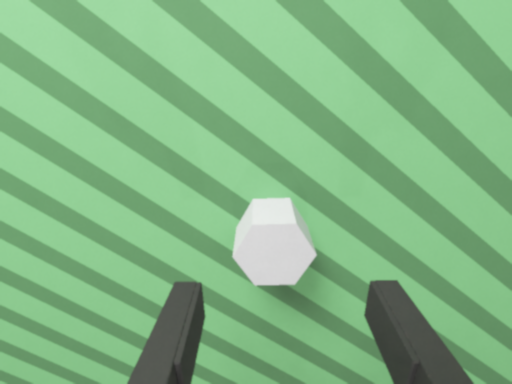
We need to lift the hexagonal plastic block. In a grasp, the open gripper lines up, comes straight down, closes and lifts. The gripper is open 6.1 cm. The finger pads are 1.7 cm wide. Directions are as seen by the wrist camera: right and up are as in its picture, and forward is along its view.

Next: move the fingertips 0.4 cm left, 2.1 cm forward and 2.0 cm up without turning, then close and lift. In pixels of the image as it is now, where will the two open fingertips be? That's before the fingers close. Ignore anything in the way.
(202, 237) and (338, 235)

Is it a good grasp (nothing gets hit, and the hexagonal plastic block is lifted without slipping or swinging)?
Yes

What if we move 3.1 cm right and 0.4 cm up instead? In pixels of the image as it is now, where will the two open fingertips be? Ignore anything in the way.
(287, 288) and (450, 287)

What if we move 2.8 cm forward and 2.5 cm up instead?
(215, 224) and (343, 222)

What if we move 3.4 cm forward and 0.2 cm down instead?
(216, 276) and (340, 275)

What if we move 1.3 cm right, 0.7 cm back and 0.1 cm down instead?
(236, 310) and (411, 309)
